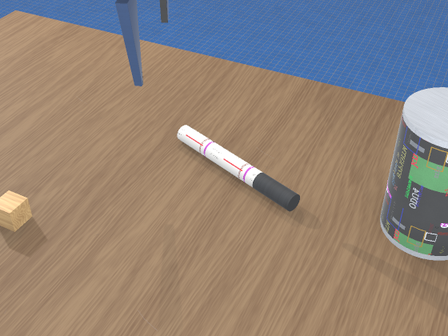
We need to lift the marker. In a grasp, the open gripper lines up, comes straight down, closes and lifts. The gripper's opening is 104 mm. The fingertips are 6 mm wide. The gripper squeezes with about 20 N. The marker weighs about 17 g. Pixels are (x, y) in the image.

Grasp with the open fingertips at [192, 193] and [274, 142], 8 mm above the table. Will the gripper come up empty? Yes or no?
No
